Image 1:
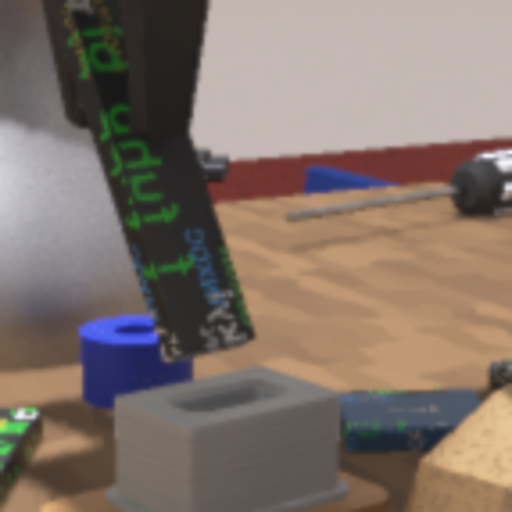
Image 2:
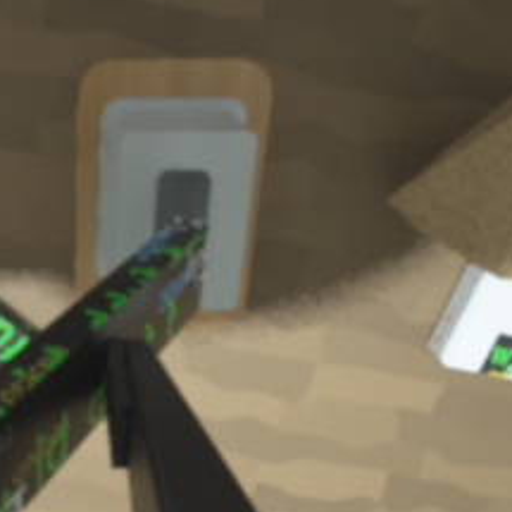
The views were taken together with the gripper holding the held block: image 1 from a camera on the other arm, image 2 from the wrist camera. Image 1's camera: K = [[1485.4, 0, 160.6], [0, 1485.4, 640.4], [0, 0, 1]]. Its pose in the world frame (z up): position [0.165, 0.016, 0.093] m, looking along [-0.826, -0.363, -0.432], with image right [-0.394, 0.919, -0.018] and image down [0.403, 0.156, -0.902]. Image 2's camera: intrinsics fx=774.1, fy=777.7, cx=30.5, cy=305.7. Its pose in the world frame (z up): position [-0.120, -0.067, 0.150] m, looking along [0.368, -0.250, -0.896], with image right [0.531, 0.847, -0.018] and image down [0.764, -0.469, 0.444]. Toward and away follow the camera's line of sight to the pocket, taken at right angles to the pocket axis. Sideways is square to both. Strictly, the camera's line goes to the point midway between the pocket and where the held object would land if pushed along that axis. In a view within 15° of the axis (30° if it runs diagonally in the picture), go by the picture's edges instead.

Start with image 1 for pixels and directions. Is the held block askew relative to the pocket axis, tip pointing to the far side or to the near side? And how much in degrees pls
Near side, 24°
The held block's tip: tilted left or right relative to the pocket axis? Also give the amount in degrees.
Right, 18°
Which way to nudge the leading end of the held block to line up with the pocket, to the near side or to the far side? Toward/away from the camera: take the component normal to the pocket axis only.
Far side
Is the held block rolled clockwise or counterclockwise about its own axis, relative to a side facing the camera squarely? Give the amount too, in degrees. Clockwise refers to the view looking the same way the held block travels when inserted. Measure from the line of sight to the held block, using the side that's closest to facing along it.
Counterclockwise, 36°
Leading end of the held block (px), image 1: (211, 350)
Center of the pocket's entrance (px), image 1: (227, 395)
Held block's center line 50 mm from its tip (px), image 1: (118, 64)
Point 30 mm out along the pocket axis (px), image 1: (227, 215)
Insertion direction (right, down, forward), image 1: [0.02, 0.90, 0.43]
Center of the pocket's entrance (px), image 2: (181, 226)
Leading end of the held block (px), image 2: (188, 263)
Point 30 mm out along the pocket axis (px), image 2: (214, 301)
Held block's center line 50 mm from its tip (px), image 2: (38, 412)
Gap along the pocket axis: 8.4 mm
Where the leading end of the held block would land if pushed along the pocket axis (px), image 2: (180, 244)
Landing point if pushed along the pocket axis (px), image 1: (211, 399)
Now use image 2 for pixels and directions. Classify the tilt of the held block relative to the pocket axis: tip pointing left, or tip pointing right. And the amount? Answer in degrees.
Right, 27°
